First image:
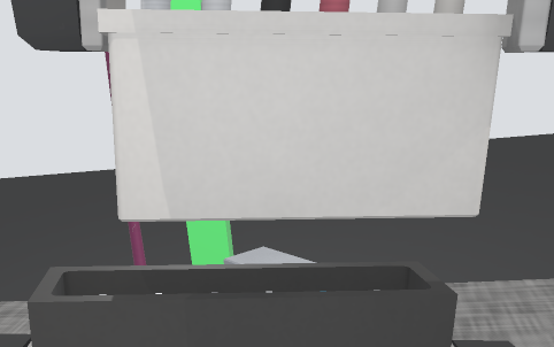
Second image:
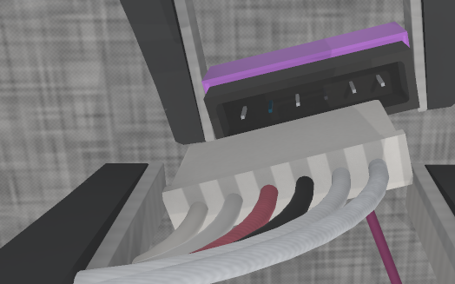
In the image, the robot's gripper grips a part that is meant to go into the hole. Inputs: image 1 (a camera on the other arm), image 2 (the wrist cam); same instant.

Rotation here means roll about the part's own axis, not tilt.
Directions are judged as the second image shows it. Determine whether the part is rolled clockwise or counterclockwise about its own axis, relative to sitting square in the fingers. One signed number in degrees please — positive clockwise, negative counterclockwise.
-15
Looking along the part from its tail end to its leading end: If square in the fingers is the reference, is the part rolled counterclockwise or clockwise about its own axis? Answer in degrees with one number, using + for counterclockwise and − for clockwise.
15
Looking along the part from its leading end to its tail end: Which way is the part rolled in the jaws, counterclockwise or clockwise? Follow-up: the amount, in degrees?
15° clockwise
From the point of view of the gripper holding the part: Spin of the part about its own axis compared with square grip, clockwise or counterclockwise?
Counterclockwise
